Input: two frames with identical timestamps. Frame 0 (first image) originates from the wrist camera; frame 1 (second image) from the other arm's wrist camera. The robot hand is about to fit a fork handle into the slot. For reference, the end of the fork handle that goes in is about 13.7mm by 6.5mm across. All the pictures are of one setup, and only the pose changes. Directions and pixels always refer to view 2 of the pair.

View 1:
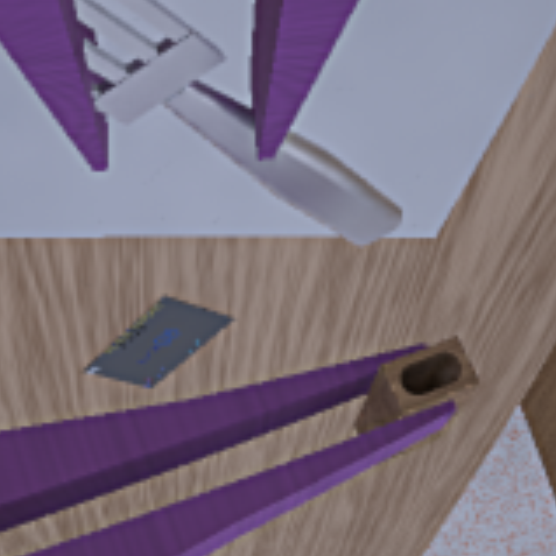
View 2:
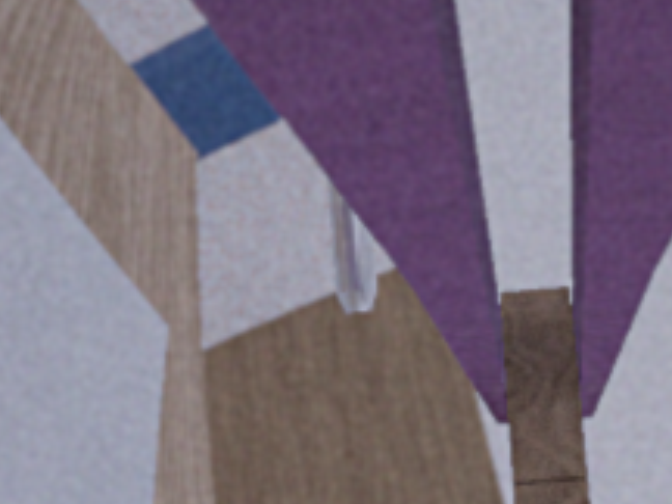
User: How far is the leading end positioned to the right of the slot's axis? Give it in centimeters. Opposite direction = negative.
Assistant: -3.40
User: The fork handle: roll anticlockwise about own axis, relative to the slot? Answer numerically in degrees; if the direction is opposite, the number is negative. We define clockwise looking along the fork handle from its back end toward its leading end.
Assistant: -1
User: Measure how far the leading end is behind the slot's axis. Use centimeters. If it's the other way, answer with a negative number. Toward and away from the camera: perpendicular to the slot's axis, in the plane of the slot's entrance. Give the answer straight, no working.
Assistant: +0.64
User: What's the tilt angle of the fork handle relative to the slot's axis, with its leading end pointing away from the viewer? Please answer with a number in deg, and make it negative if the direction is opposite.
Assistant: +31
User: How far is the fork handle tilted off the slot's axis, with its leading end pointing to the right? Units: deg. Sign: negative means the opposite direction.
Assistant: +3
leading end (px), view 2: (358, 311)
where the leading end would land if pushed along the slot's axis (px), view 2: (358, 337)

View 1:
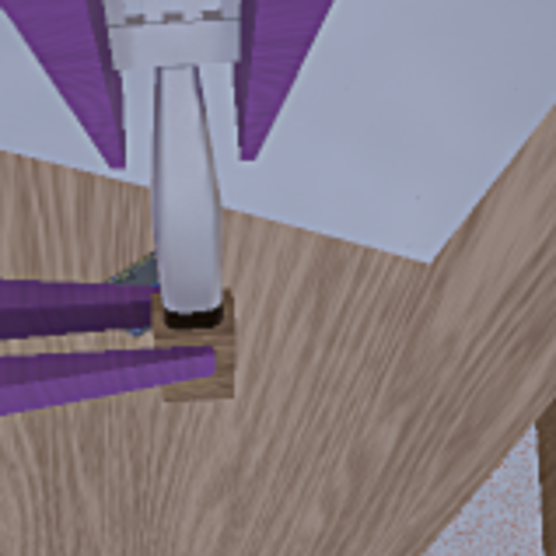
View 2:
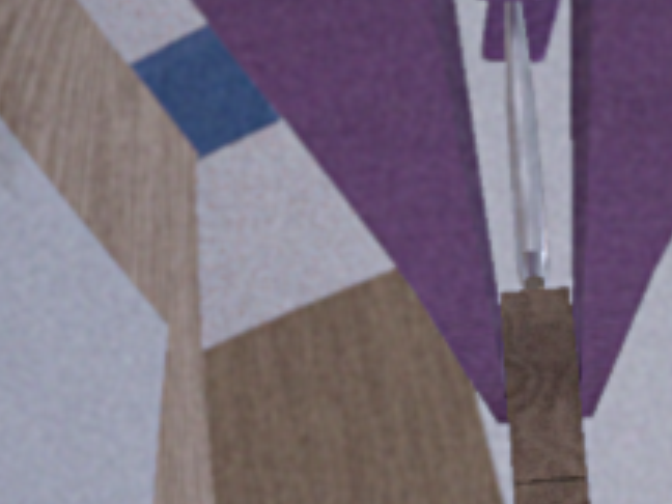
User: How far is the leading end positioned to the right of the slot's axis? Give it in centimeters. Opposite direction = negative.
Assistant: 0.00
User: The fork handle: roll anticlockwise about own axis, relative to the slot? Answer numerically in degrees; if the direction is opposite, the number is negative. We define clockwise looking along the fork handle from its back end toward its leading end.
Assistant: 0
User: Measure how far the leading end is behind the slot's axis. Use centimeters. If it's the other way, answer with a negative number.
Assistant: 0.00
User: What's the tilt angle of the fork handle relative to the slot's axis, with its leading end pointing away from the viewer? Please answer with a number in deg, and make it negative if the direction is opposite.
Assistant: 0
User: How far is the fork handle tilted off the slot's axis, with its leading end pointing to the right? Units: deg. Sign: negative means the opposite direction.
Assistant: 0
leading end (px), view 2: (534, 287)
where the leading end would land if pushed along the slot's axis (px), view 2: (537, 314)

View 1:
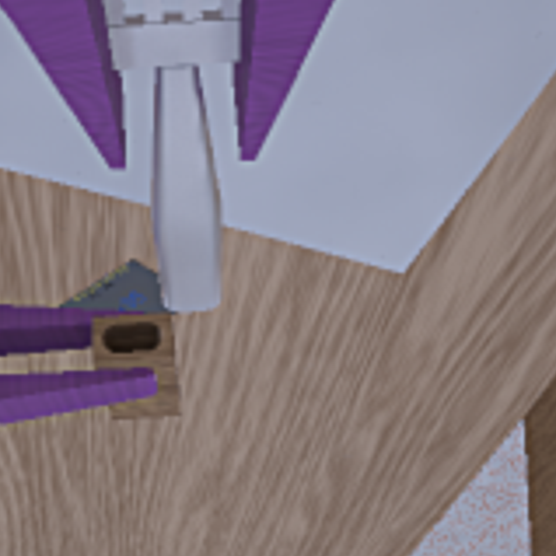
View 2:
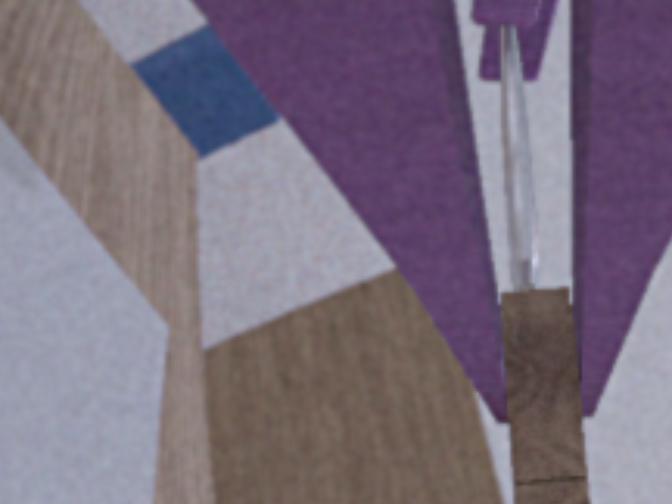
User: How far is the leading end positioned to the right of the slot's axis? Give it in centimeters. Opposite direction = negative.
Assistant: -0.17
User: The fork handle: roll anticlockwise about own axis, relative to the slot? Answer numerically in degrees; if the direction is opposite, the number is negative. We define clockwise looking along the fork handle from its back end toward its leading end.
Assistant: 0
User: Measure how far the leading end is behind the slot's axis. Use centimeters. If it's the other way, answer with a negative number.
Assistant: +1.52
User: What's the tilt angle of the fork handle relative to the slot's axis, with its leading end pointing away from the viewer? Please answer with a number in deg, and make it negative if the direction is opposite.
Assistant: 0
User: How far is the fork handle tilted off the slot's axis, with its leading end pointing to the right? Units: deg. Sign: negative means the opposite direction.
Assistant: 0
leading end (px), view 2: (526, 292)
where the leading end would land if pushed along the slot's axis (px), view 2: (531, 351)

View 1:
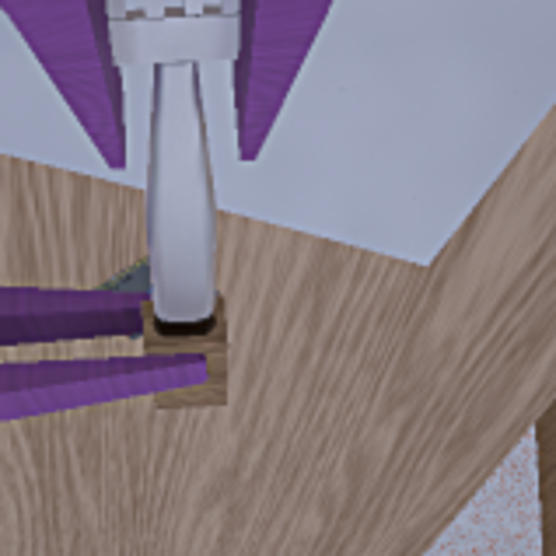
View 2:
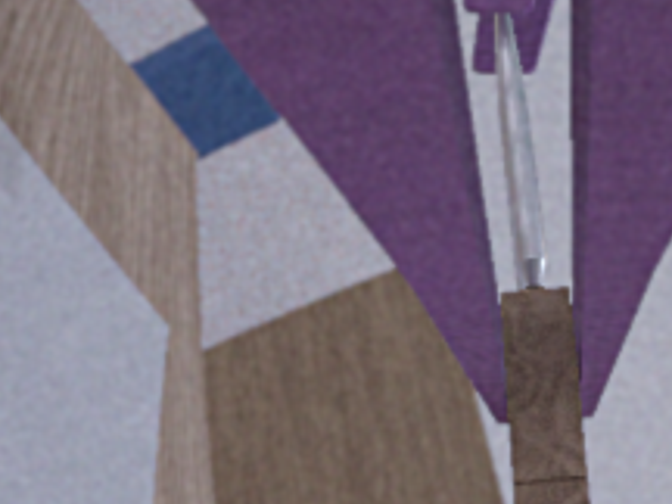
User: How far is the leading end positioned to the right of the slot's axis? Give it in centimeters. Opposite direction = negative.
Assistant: -0.02
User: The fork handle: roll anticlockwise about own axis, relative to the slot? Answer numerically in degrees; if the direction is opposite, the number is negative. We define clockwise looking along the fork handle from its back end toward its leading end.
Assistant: 0
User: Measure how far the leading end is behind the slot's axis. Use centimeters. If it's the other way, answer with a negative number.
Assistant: +0.01
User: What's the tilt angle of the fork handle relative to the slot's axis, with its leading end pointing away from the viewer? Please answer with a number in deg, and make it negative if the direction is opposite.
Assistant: -1
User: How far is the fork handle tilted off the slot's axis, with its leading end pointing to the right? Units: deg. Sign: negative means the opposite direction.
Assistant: +2
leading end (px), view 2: (534, 295)
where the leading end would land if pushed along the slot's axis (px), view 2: (536, 314)

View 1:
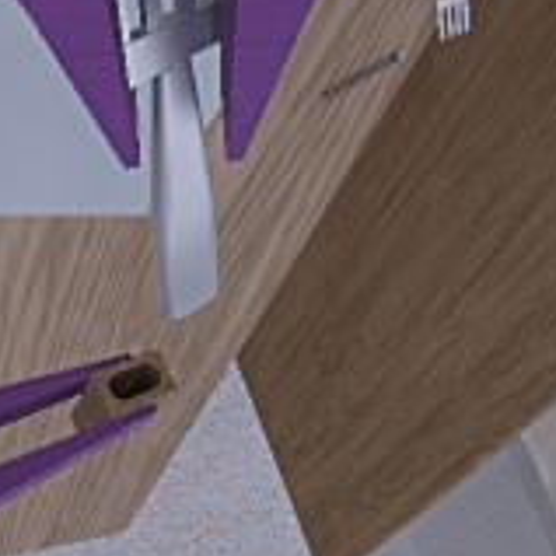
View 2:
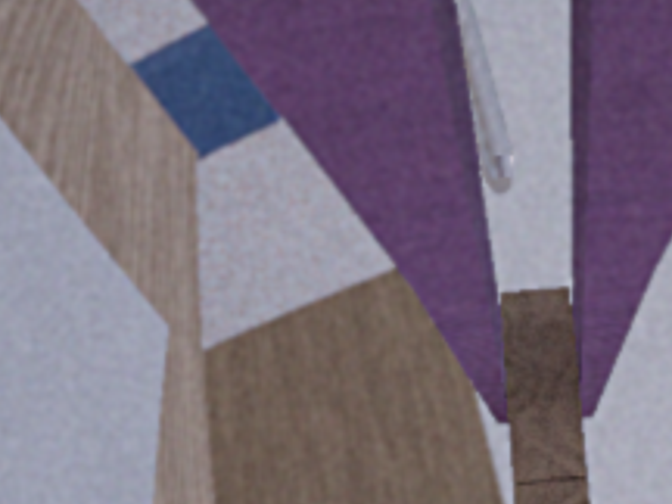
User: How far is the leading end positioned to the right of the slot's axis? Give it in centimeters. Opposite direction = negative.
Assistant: -0.50
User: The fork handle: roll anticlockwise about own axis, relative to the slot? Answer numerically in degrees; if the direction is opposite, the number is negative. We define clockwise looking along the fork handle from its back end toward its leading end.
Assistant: +6
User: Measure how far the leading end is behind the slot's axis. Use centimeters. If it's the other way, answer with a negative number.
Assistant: +0.87
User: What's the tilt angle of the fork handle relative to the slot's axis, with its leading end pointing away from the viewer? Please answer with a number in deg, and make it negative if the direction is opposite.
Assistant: +12
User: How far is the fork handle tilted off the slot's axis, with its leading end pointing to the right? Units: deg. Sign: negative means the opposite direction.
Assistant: +9
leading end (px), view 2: (502, 185)
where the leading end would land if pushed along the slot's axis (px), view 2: (512, 338)

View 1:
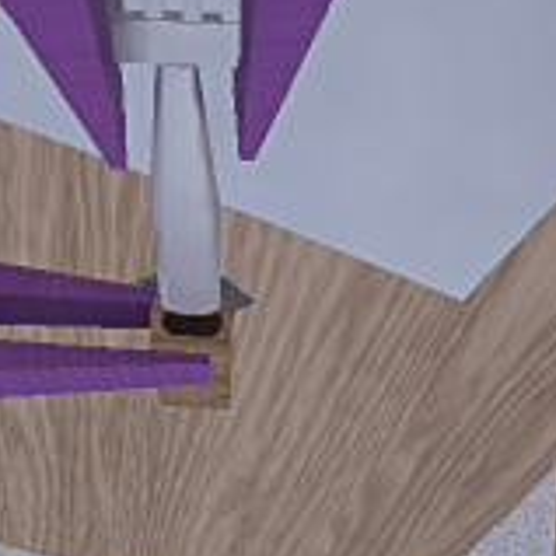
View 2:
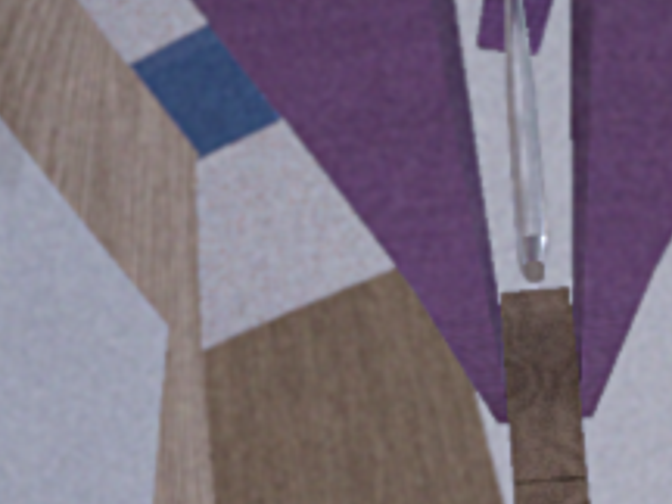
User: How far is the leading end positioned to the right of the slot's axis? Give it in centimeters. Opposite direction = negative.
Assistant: +0.01
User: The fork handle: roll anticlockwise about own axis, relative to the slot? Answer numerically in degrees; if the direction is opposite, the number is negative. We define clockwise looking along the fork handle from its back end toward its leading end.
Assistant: 0
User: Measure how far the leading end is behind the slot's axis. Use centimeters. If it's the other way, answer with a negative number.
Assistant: 0.00
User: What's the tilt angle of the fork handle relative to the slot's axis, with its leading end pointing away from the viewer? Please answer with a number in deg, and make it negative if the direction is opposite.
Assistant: 0
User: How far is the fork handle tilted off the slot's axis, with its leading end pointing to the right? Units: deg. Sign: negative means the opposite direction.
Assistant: 0
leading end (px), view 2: (534, 272)
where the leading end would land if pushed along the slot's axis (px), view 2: (537, 314)
